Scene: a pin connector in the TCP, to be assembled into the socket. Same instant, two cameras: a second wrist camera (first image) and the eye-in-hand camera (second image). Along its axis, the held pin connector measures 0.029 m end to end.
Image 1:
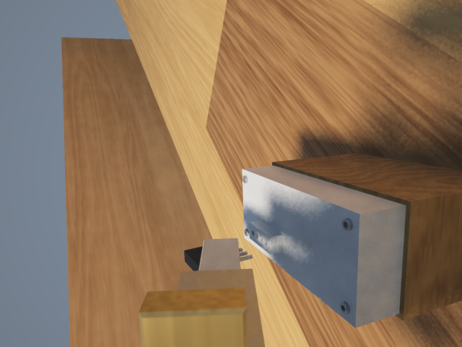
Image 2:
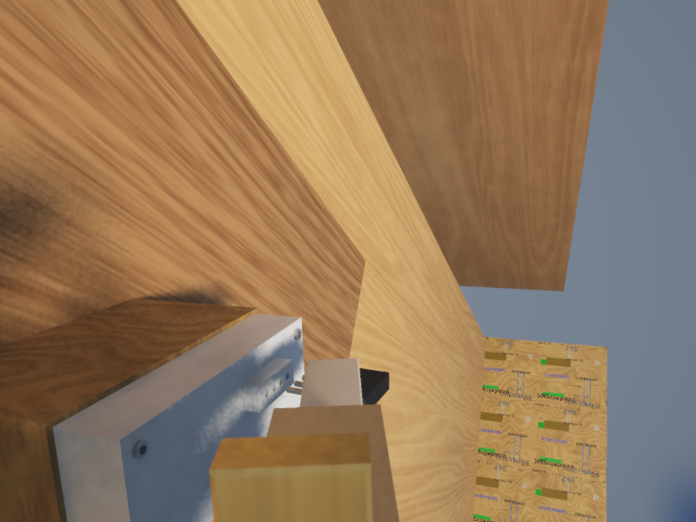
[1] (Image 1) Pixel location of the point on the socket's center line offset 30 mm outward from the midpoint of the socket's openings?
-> (205, 248)

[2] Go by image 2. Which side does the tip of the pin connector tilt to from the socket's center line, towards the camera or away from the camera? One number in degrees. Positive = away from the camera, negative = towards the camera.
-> 4

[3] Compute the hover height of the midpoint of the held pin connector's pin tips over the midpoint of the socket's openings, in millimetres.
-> 10.2 mm

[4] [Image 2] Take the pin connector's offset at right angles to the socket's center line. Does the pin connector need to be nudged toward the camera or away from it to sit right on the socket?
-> Away from it

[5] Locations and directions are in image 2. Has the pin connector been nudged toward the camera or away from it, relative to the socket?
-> Toward it

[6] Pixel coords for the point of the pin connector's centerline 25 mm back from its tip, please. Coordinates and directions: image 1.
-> (199, 262)

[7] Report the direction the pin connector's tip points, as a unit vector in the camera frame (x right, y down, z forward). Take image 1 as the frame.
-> [0.89, -0.12, 0.44]

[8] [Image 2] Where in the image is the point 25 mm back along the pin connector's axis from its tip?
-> (366, 391)

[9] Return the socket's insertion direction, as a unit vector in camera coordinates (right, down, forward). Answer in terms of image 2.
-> [-0.94, -0.04, 0.35]

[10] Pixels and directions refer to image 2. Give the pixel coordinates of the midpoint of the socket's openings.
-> (278, 385)

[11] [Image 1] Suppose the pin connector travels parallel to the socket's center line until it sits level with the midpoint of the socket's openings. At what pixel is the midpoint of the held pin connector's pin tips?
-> (261, 247)

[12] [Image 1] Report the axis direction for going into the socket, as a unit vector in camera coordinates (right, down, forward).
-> [0.93, -0.11, 0.36]

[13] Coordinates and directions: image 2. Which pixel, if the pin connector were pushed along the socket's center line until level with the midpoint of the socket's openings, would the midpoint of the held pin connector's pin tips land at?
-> (273, 377)

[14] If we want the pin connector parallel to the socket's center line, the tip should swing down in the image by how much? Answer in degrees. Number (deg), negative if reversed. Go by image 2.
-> 2

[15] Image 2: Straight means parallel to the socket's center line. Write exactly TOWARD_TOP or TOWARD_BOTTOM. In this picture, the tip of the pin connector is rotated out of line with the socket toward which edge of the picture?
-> TOWARD_TOP

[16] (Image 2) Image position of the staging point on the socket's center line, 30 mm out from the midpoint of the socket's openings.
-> (357, 395)

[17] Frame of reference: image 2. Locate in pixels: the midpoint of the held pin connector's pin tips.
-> (299, 380)

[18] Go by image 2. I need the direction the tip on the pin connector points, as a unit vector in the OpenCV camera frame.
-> [-0.90, -0.05, 0.42]

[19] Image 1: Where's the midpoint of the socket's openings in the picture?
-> (258, 237)

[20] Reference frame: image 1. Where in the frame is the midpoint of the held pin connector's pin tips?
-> (244, 251)

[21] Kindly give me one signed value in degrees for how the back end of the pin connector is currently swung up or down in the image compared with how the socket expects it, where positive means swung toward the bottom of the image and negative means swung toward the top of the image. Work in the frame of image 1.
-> +2°
